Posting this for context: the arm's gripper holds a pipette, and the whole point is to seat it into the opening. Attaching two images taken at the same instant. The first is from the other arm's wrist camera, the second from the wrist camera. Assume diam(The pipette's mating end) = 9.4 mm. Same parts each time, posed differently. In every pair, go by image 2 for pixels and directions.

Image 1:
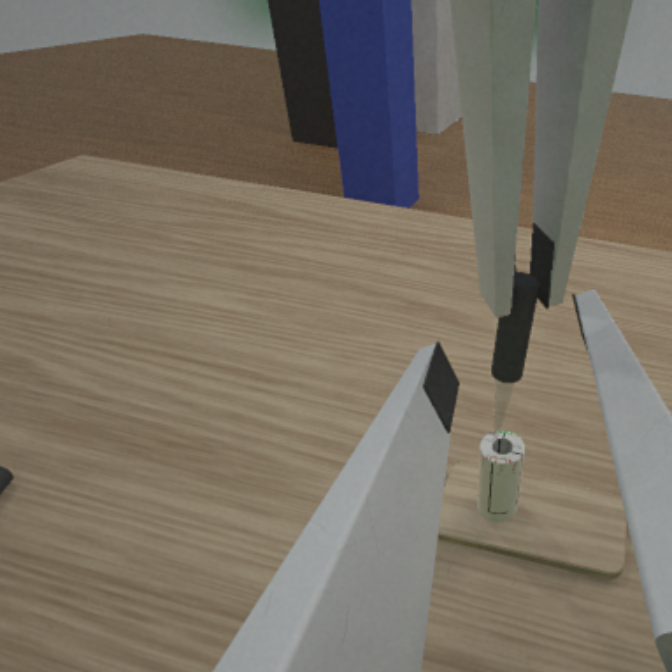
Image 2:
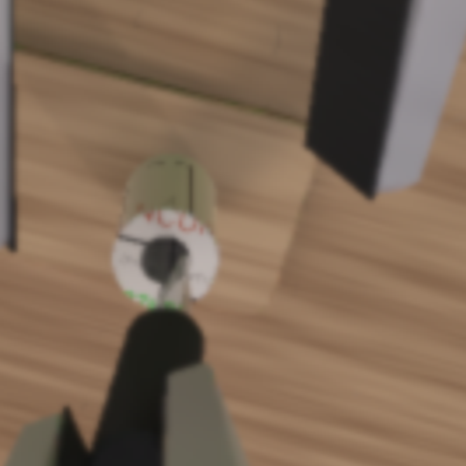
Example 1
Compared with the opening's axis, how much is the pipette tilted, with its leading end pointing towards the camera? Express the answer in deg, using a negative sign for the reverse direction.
1

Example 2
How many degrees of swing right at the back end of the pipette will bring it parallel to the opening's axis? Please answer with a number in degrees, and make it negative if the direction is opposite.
4

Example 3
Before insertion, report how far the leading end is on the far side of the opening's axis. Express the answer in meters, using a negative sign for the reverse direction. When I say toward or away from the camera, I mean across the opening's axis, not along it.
-0.002
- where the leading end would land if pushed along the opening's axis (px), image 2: (184, 253)

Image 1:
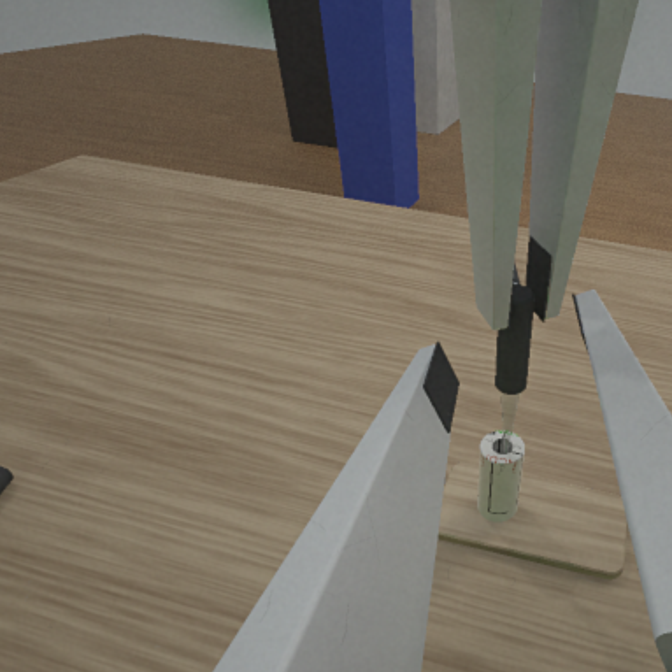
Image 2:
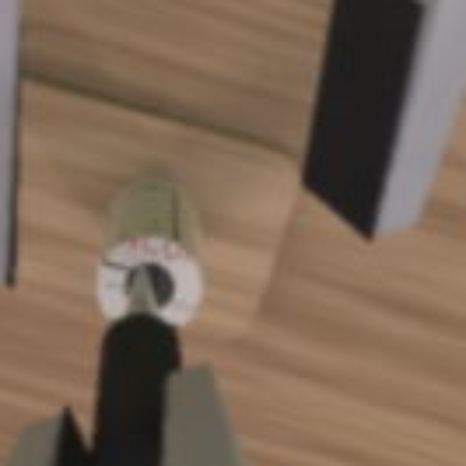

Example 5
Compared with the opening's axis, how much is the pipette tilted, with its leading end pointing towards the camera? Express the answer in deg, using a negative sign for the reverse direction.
0

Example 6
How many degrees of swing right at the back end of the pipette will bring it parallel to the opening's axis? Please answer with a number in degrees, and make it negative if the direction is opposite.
-1

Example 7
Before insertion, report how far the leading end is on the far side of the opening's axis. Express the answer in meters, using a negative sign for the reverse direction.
-0.004
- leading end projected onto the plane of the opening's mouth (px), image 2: (142, 269)

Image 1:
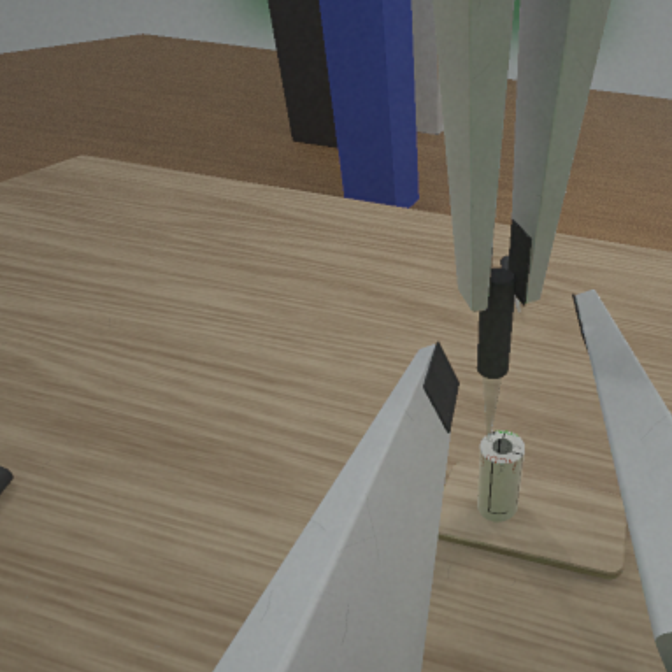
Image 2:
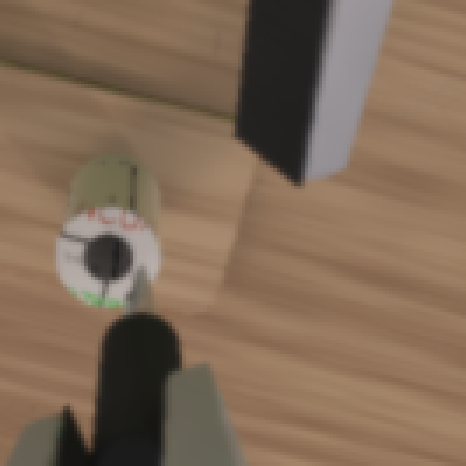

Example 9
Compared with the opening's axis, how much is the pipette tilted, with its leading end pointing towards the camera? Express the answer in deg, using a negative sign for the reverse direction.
0

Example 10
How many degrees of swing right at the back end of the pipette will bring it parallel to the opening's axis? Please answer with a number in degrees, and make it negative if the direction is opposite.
0

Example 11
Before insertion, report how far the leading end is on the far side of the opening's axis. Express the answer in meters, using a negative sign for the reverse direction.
0.000
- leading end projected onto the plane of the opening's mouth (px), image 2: (142, 262)
